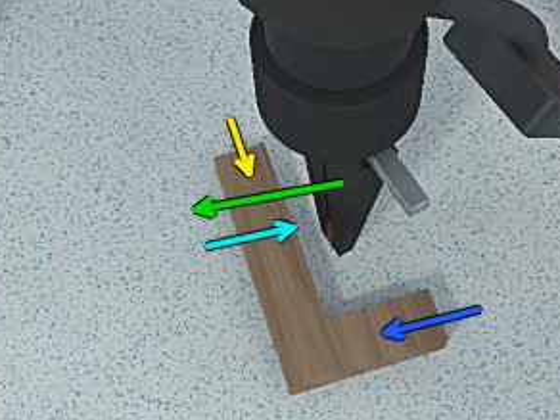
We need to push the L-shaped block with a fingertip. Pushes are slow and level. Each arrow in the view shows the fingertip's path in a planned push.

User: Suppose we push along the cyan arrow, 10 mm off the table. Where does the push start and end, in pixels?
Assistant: From (208, 246) to (293, 227)

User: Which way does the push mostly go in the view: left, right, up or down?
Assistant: right

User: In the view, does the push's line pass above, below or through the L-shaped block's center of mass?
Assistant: Above it

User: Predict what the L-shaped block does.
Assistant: It slides, and turns clockwise by about 20° (seen from above).
